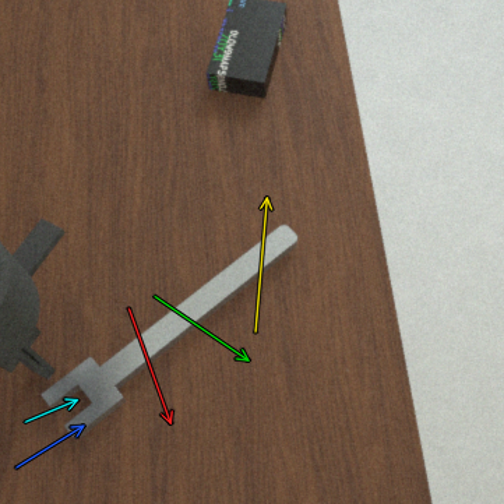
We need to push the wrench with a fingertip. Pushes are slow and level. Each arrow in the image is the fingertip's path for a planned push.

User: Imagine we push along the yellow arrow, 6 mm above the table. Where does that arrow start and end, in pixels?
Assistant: From [255, 332] to [267, 198]

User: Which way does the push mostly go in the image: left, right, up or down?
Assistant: up

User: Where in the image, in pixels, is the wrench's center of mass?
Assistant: [171, 328]

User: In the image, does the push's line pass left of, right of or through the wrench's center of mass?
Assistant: Right of it

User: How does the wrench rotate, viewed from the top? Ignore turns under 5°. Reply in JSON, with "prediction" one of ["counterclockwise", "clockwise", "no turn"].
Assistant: {"prediction": "counterclockwise"}
